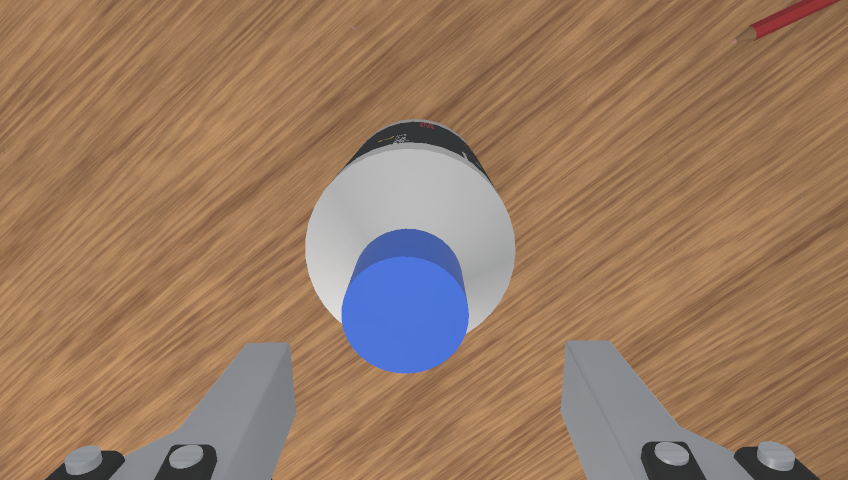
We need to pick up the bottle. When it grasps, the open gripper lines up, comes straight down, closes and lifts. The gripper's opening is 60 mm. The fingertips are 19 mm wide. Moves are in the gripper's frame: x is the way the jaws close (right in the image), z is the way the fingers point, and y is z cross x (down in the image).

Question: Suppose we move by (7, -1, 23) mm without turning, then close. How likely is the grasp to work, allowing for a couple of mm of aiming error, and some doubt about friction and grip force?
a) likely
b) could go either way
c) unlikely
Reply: b

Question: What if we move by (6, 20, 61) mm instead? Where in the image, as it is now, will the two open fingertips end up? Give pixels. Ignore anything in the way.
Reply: (355, 335) and (532, 333)

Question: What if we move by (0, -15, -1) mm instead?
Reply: (287, 320) and (568, 318)
